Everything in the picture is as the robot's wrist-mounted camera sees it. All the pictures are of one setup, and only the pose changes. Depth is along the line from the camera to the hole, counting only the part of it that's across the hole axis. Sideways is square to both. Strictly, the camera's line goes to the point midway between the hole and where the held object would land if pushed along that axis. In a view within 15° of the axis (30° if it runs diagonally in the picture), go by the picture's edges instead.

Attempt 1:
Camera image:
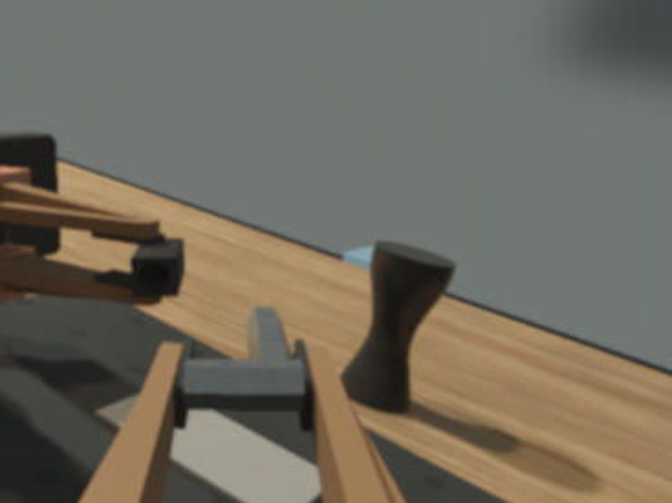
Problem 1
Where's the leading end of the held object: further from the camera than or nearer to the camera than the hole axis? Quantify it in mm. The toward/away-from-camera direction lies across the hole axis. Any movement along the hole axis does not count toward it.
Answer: further, 5.7 mm

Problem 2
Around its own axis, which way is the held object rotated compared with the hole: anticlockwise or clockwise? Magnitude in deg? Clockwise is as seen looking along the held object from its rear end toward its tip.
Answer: clockwise, 1 deg

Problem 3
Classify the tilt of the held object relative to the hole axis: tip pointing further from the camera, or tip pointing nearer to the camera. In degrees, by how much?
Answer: further, 5 deg

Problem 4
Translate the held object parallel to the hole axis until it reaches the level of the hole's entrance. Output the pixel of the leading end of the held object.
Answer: (262, 310)

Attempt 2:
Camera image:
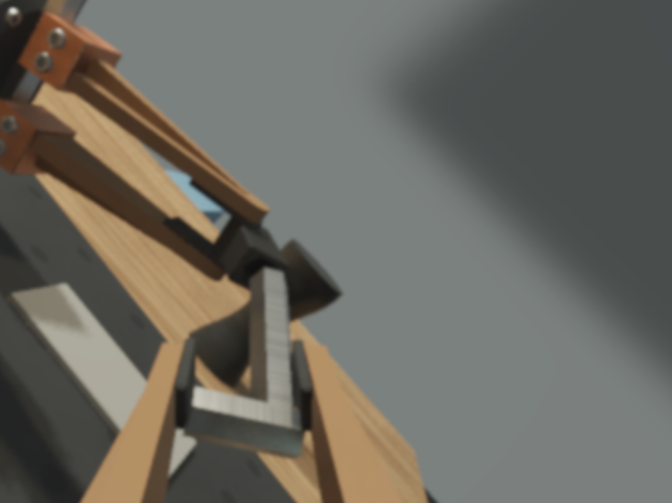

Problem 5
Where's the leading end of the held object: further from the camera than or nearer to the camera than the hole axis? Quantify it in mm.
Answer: nearer, 0.7 mm

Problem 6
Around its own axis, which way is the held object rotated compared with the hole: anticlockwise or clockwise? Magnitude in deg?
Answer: anticlockwise, 18 deg

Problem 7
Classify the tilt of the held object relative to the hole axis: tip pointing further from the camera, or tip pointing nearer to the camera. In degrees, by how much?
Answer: nearer, 2 deg

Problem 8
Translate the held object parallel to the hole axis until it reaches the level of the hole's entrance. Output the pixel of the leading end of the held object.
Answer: (262, 269)

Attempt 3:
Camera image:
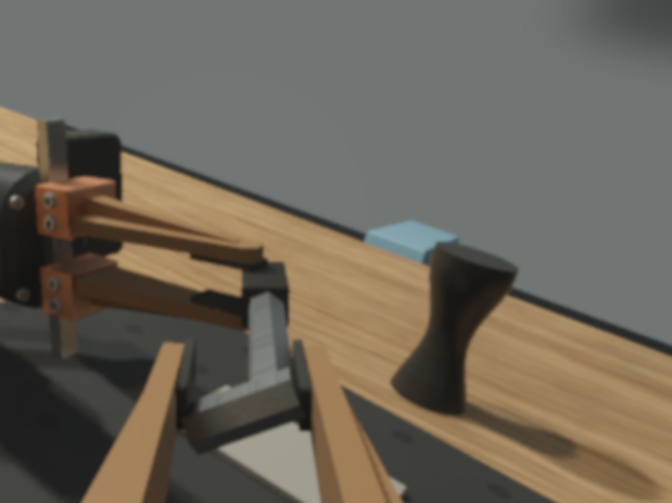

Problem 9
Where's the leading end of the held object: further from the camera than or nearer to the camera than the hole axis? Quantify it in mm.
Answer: nearer, 2.0 mm

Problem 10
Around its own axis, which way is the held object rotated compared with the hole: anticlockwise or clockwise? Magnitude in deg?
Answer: anticlockwise, 22 deg

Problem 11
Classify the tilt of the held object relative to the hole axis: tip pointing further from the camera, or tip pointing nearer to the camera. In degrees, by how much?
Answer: 0 deg

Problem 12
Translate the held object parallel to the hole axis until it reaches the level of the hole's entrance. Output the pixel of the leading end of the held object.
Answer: (265, 300)

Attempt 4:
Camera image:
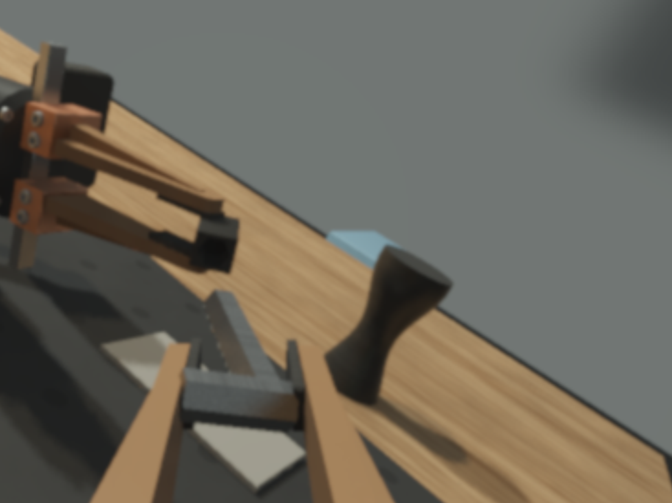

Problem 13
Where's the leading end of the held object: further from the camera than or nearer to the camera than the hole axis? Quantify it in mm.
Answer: further, 4.8 mm

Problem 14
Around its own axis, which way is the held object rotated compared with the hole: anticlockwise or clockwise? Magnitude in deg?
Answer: clockwise, 1 deg

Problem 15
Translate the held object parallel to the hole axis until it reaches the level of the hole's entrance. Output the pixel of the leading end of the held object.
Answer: (223, 269)

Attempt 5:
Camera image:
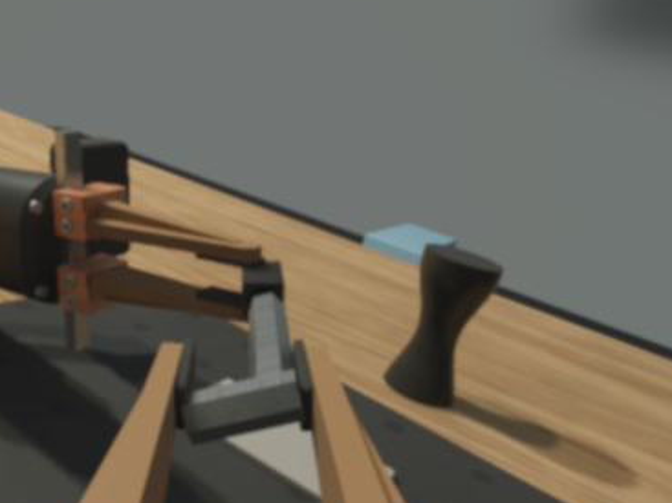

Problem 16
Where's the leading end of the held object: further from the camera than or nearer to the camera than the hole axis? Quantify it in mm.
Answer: nearer, 7.4 mm

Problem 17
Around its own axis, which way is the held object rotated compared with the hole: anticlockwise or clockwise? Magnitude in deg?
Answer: anticlockwise, 15 deg

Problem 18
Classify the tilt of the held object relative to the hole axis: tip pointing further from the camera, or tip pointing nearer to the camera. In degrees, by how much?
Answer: 0 deg

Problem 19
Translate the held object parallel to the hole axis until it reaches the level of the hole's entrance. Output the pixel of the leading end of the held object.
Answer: (264, 277)

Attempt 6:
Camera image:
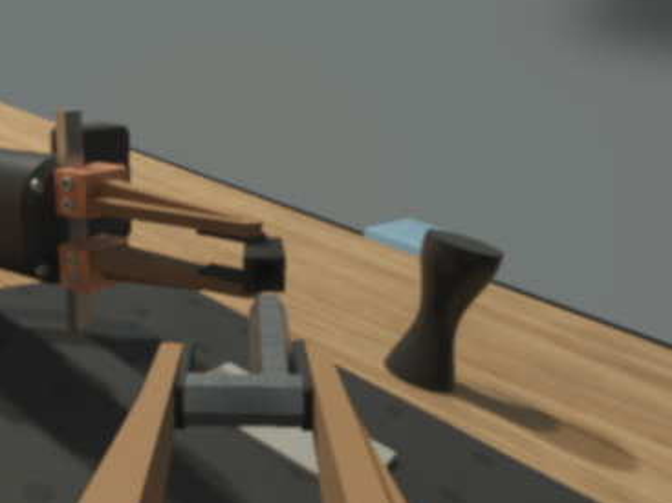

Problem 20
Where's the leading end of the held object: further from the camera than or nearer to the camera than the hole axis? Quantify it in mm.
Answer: 0.0 mm

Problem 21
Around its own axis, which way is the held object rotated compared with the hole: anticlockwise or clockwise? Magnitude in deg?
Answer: 0 deg

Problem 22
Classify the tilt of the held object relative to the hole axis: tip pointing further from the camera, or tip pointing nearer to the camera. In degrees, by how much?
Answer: 0 deg

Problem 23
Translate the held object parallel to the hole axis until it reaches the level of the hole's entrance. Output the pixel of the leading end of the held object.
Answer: (264, 274)

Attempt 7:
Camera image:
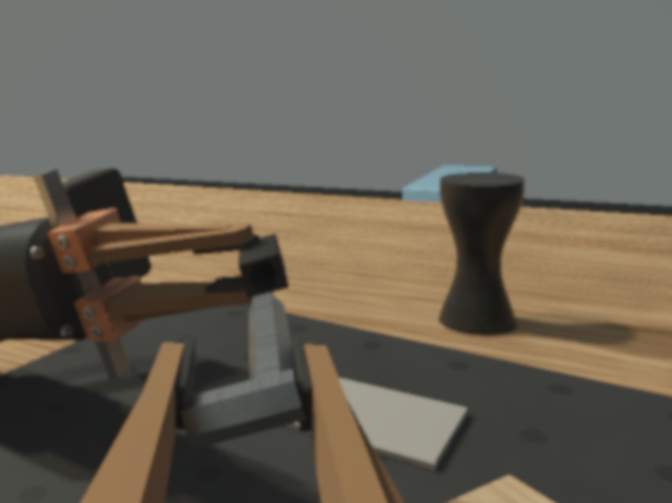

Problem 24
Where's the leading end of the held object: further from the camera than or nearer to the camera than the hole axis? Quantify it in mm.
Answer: nearer, 0.1 mm

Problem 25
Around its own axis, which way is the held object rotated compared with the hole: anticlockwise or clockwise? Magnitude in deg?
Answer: 0 deg

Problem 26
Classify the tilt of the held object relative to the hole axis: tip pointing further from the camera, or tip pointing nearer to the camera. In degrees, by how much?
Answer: 0 deg

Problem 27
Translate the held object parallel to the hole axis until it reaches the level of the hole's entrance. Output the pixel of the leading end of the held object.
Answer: (263, 276)

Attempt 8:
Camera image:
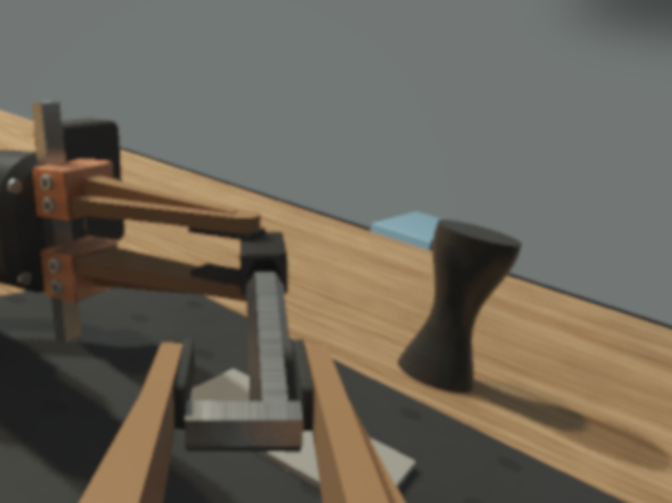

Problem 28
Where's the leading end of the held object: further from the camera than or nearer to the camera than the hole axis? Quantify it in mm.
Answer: nearer, 0.1 mm

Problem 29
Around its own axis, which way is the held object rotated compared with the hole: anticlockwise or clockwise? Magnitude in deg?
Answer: clockwise, 2 deg

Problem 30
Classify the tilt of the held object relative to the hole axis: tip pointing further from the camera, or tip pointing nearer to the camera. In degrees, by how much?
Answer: nearer, 15 deg

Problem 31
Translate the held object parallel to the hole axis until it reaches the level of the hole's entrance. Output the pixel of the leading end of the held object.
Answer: (263, 274)
